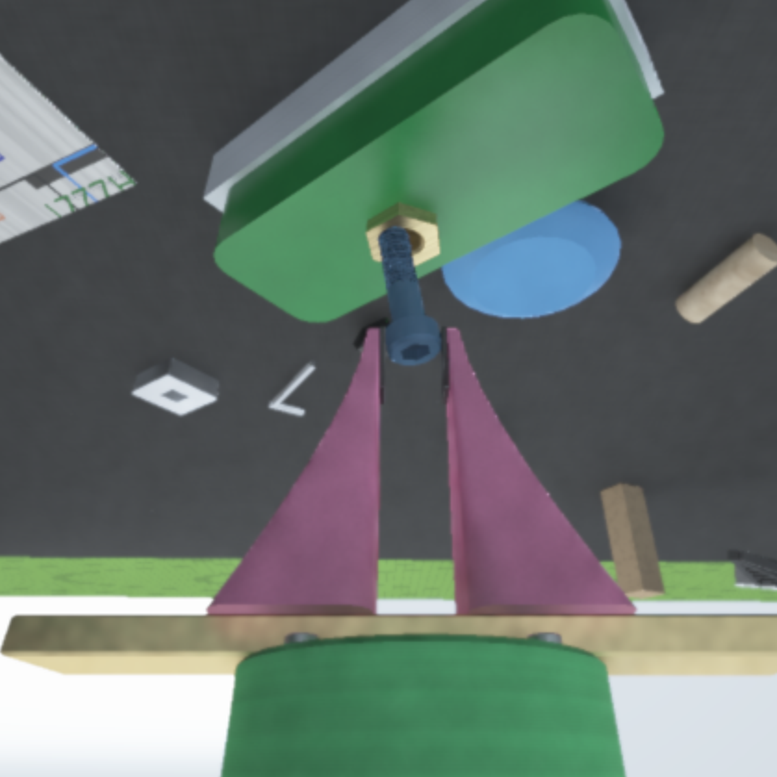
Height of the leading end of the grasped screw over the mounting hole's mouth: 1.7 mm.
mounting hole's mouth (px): [403, 243]
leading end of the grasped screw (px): [392, 236]
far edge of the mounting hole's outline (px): [403, 255]
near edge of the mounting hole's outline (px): [403, 230]
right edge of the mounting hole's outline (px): [421, 243]
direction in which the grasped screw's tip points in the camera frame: [-0.15, -0.83, 0.53]
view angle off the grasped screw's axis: 47°
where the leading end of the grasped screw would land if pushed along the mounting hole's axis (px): [392, 231]
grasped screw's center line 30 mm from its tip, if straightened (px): [392, 335]
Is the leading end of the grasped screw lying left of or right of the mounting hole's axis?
left
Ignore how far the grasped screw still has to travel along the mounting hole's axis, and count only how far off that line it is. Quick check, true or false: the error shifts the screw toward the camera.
True
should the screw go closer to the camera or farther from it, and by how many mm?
farther from the camera, 4 mm
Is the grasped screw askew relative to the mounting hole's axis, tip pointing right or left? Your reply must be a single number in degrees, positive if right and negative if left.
-9
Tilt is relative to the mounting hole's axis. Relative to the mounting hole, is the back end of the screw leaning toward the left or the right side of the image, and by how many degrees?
Toward the right side, 9 degrees
